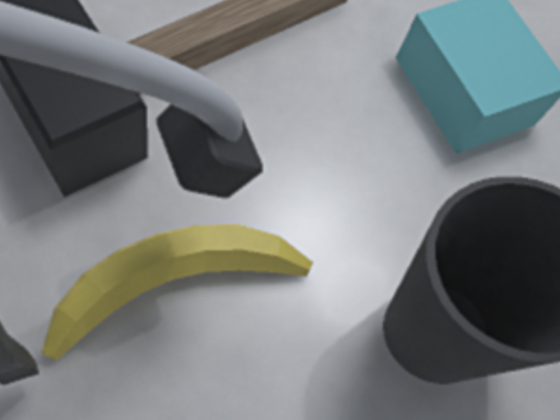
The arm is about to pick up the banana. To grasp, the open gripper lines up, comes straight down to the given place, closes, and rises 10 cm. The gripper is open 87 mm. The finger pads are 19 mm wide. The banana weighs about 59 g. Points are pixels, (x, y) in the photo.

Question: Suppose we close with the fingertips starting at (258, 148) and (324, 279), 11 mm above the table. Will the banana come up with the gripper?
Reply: No
